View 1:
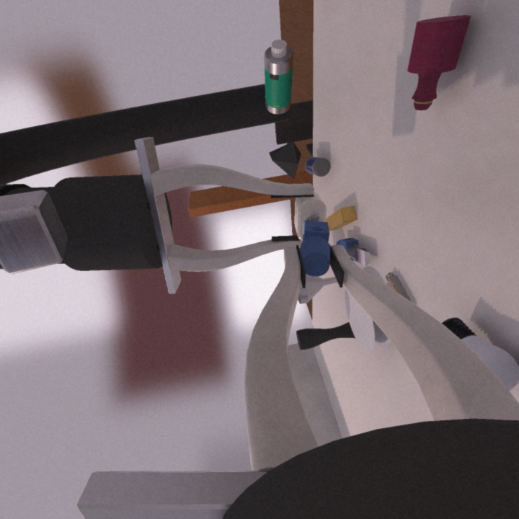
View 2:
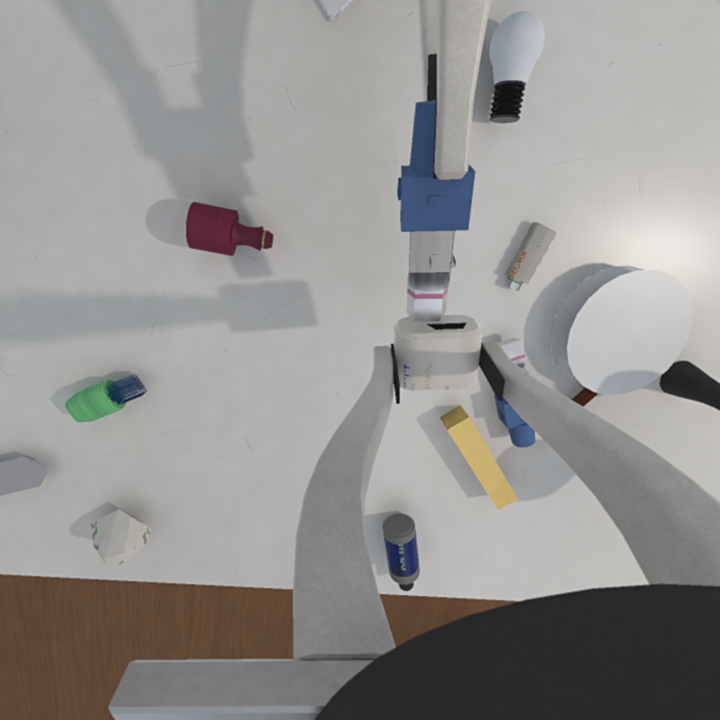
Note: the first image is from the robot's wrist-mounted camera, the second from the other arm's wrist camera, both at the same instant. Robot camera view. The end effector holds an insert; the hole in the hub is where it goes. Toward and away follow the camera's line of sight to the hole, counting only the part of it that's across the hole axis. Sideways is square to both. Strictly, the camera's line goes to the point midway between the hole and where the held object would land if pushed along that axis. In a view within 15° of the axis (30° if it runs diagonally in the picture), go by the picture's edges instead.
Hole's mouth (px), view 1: (307, 227)
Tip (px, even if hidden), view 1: (313, 218)
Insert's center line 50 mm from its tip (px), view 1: (314, 247)
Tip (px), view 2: (426, 317)
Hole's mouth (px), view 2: (447, 326)
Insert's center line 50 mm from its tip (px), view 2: (435, 180)
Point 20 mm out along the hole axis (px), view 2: (451, 275)
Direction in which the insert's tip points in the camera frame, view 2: [0.04, 0.81, 0.59]
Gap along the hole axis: 3 mm
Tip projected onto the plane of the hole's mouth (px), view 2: (426, 323)
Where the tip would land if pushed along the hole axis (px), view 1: (312, 217)

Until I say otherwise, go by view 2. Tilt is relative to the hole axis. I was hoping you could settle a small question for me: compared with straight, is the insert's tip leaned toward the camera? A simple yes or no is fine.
No

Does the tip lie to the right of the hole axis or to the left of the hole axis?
Left

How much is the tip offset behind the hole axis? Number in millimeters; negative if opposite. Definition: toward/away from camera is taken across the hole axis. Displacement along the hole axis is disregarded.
+2

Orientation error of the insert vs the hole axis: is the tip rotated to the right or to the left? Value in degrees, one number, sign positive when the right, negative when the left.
-1.5

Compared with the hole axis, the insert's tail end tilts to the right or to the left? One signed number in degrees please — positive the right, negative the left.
+1.5
